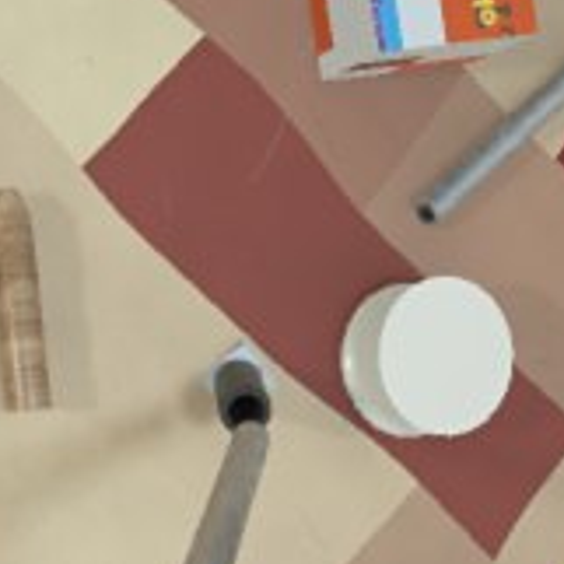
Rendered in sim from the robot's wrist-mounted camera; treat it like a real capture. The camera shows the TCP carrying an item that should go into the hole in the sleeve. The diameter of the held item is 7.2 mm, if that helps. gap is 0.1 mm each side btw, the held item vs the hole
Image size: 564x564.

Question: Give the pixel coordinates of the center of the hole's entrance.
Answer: (245, 411)
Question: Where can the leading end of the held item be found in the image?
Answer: (251, 439)
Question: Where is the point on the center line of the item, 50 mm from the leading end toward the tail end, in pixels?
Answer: (217, 541)
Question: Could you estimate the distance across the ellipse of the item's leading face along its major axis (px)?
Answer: 38 px
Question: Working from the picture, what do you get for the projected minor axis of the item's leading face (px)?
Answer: 35 px
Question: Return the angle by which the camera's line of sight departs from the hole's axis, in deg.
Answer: 18°
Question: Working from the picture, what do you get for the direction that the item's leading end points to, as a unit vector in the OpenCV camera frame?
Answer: [0.27, -0.35, 0.90]
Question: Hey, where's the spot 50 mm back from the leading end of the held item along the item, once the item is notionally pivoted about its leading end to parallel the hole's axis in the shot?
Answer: (280, 545)
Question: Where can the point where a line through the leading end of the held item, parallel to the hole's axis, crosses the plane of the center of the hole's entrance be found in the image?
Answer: (242, 408)
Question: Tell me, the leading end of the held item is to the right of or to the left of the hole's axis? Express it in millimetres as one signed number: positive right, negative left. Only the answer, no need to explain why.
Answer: -0.5
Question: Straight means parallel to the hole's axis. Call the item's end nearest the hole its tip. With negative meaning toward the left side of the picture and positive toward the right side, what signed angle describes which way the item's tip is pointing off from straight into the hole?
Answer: +11°
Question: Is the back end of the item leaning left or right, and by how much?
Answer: Left, 11°
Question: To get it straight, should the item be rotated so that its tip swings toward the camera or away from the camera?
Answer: Toward the camera
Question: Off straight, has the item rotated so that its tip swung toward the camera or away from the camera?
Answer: Away from the camera
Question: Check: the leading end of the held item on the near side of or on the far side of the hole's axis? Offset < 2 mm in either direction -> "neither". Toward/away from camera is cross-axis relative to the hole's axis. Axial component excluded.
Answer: neither
